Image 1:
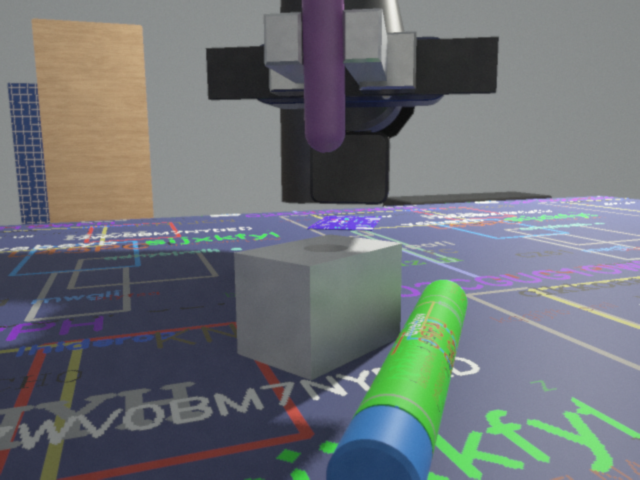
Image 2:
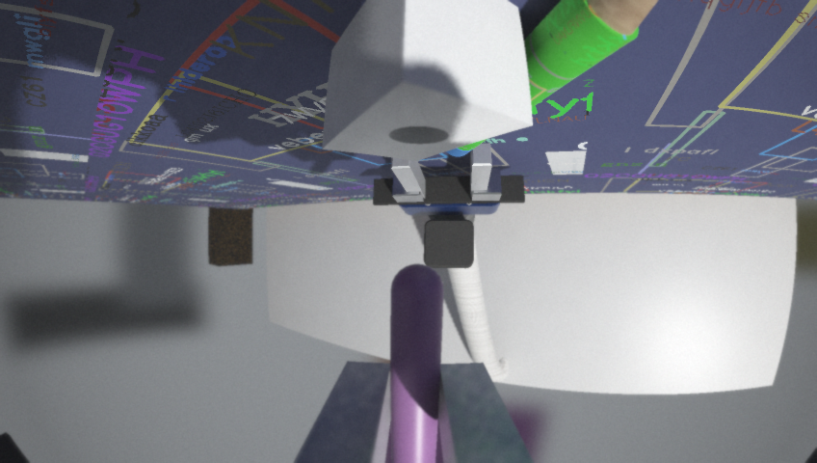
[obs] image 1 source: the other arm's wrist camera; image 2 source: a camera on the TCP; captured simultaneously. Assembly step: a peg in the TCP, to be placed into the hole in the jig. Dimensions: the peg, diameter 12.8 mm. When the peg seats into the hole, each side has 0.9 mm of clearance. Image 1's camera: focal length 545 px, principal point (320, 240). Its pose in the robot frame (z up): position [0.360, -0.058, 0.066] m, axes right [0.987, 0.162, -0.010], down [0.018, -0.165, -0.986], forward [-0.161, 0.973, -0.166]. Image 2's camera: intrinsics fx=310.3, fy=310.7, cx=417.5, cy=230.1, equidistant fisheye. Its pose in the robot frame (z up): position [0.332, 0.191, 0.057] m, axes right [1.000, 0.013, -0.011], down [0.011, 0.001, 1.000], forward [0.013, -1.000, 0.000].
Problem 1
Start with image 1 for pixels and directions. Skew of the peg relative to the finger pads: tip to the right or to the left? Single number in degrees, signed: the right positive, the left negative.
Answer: +0.6

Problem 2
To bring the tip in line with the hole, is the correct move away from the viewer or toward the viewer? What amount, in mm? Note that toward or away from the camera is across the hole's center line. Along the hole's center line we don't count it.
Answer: away, 0.2 mm

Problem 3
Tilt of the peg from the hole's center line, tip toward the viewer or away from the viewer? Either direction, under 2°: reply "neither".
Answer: neither

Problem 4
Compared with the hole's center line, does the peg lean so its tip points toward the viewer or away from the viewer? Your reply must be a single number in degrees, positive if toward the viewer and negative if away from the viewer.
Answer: +0.8

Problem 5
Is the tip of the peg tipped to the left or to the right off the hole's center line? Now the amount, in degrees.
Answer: right, 0.5°
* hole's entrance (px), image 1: (325, 248)
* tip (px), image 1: (325, 152)
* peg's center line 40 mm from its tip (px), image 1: (323, 21)
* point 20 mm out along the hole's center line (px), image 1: (325, 187)
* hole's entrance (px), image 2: (418, 135)
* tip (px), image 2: (417, 264)
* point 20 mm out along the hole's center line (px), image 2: (417, 217)
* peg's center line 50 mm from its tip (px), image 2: (413, 438)
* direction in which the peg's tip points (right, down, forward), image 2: [0.02, -1.00, 0.01]
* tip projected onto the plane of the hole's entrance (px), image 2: (419, 136)
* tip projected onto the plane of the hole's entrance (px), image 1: (326, 248)
